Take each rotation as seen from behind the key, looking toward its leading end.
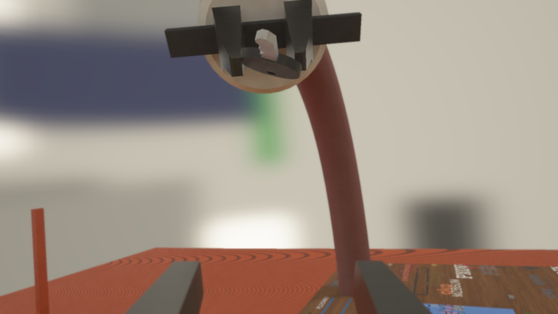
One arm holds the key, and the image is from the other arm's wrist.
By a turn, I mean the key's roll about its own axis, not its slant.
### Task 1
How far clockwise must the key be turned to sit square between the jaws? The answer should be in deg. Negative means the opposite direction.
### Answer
20.2
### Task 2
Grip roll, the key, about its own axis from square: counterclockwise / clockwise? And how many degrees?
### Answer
20.2° counterclockwise
